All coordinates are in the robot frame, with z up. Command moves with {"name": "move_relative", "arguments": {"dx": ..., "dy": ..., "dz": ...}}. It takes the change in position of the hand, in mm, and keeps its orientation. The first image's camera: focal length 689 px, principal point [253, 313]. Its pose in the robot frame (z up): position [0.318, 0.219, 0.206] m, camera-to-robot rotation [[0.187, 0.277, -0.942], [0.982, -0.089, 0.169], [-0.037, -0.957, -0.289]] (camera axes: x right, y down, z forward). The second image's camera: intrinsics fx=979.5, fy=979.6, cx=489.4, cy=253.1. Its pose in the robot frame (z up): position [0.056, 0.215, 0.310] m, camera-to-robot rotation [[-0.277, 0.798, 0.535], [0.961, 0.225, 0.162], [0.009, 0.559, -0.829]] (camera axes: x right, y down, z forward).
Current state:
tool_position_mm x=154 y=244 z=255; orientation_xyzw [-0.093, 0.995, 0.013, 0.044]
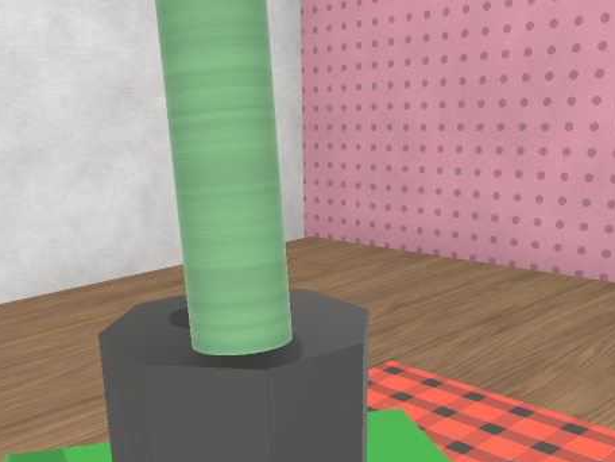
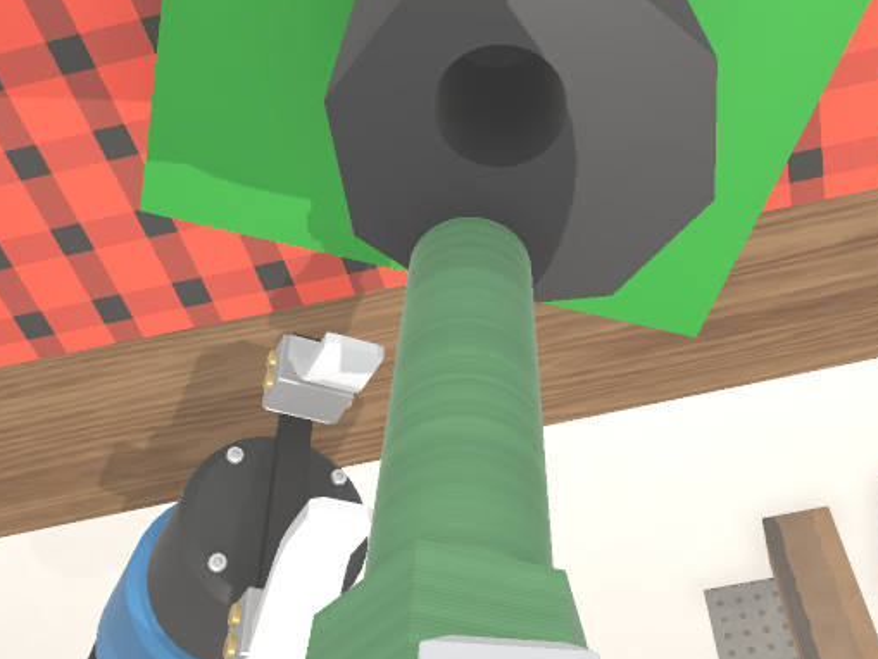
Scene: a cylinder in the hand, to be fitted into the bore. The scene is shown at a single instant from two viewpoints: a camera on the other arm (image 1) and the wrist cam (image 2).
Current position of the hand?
x=154 y=244 z=255
